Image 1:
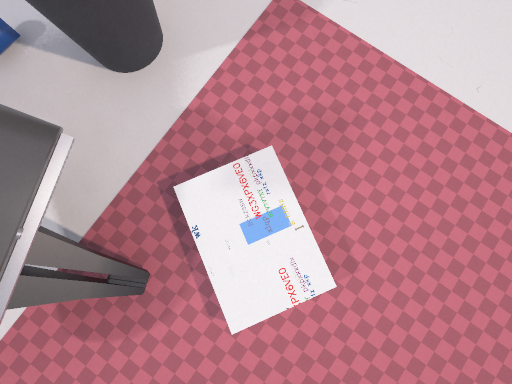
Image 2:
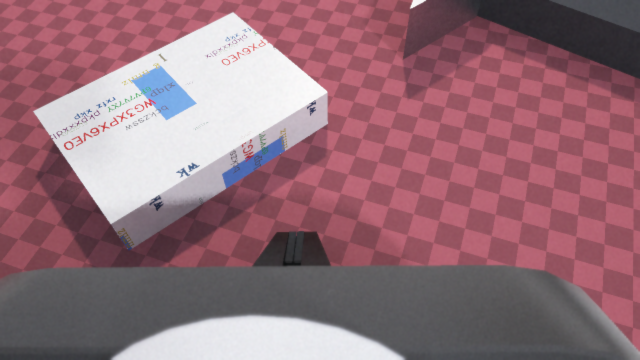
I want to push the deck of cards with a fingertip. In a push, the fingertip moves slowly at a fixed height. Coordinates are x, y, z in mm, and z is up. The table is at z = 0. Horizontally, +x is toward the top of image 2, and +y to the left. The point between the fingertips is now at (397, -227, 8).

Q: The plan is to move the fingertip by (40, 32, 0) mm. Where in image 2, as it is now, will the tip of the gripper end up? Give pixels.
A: (212, 144)

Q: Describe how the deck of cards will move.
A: It slides along with almost no turn.
